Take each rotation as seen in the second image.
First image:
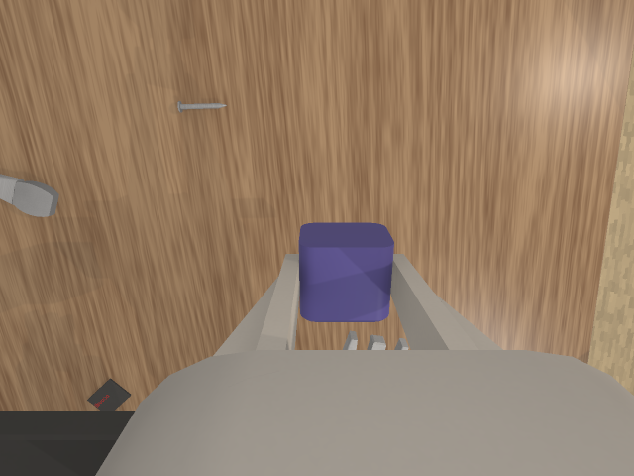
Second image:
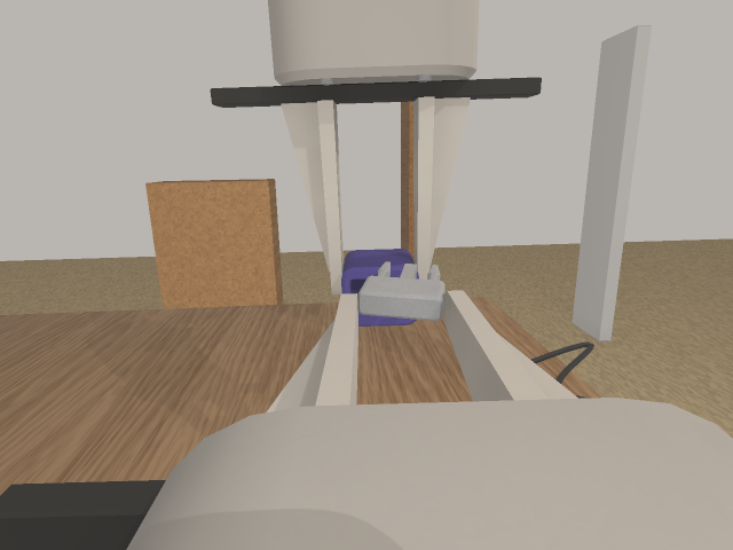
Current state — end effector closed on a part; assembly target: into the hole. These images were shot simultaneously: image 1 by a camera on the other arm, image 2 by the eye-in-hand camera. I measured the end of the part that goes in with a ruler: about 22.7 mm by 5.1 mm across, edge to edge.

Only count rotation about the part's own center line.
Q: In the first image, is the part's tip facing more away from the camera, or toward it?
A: toward
